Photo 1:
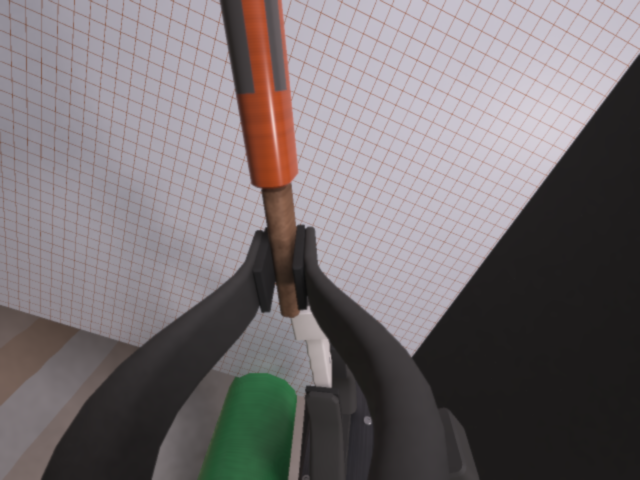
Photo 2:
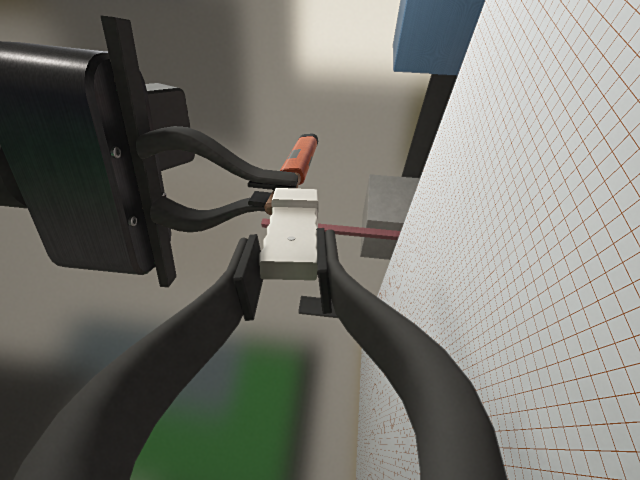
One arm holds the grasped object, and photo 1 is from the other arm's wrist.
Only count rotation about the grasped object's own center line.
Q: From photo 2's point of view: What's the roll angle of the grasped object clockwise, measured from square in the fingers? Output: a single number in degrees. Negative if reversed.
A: +8
